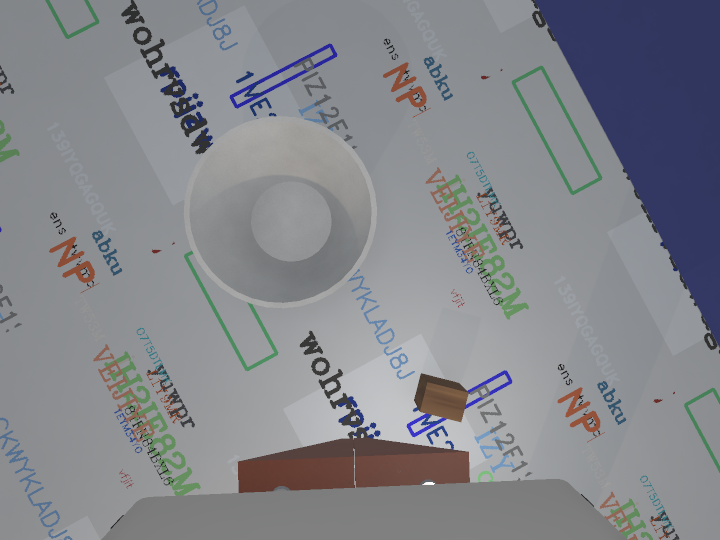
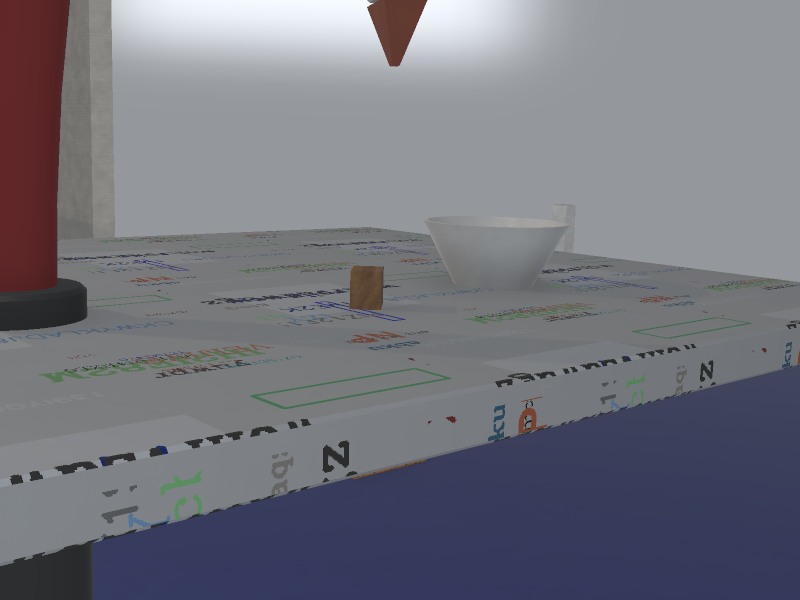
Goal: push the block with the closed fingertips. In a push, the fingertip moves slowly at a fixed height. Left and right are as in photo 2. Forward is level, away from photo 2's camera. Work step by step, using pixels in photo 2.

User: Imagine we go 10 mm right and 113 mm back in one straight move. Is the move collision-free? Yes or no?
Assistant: Path of the gripper's tip: (394, 66) to (408, 52)
Height above the table: 170 mm to 170 mm
Nothing is in the way.
Answer: Yes
